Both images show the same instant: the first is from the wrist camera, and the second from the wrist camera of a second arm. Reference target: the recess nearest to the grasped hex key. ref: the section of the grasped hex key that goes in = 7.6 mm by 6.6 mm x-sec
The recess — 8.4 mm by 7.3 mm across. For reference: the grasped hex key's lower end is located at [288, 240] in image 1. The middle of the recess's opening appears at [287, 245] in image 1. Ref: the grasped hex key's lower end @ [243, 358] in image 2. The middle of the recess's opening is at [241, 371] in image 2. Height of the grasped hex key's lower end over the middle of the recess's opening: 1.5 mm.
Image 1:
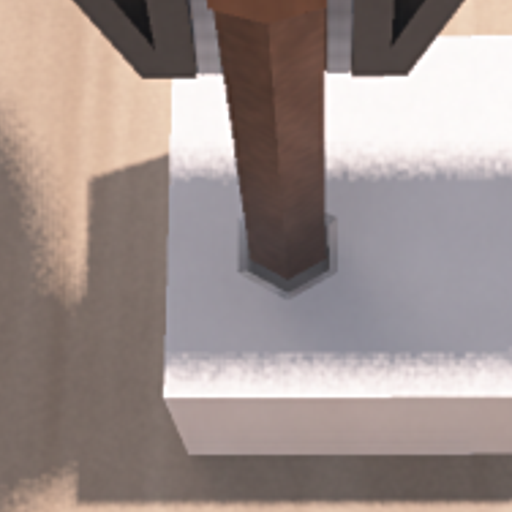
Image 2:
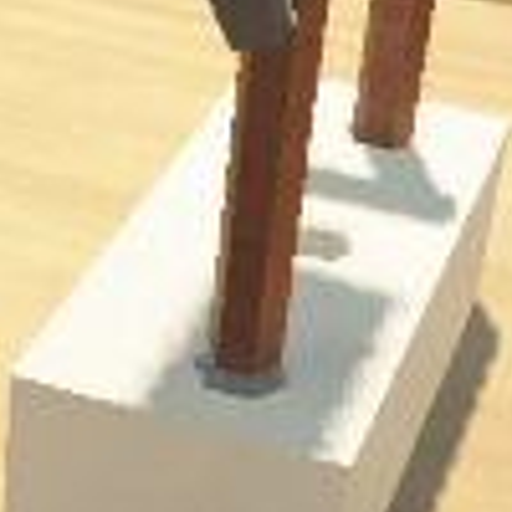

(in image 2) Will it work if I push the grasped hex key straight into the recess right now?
Yes. It's lined up and straight, so slide it straight in.
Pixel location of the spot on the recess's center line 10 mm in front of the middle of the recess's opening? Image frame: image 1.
[284, 206]
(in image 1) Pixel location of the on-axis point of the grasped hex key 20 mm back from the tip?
[281, 153]
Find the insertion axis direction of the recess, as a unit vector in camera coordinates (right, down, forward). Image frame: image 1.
[0.03, 0.33, 0.94]
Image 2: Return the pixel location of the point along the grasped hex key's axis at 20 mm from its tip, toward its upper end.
[264, 180]
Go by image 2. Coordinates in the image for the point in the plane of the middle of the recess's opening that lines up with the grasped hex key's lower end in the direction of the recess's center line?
[241, 371]
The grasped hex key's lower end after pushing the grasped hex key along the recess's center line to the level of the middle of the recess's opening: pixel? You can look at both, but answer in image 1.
[288, 245]
